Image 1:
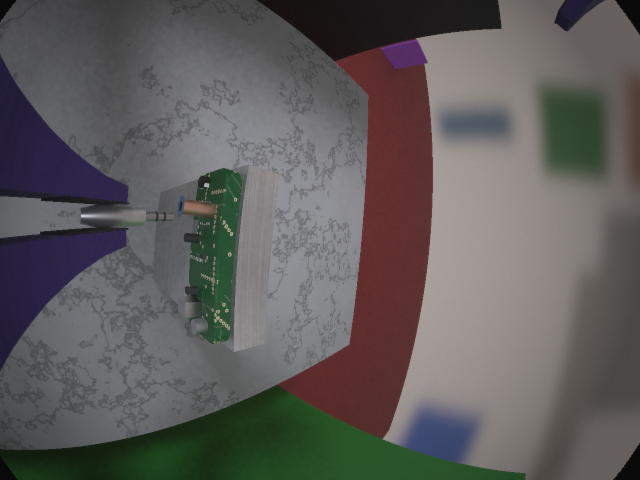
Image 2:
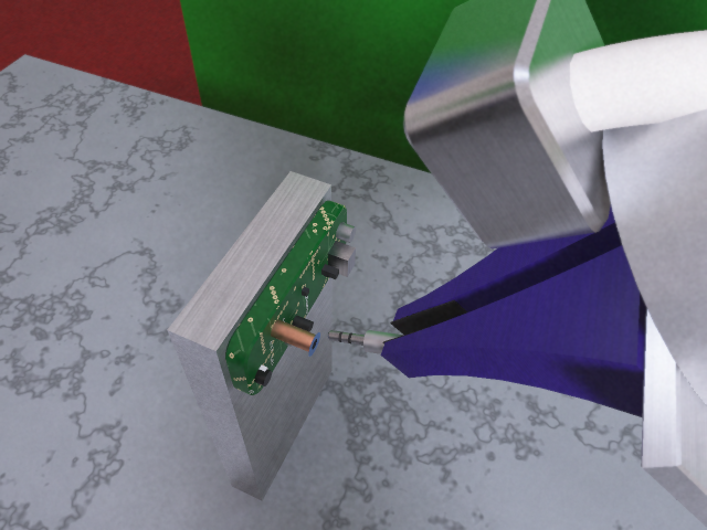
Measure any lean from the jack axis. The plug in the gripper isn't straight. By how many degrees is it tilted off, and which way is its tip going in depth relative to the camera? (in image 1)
16.4°, tip away from the camera
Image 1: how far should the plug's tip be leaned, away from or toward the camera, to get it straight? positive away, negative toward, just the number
-16.4°
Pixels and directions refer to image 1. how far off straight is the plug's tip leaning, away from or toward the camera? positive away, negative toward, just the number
+16.4°
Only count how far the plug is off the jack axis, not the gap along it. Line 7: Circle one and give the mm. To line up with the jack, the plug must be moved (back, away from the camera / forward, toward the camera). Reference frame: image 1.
Back, away from the camera, 1.6 mm
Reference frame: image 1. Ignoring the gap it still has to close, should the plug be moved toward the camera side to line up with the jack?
No
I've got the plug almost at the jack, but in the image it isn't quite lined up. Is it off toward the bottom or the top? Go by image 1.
bottom
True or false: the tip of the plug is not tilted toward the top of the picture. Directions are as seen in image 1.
False
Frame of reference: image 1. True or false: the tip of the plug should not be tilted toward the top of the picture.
True
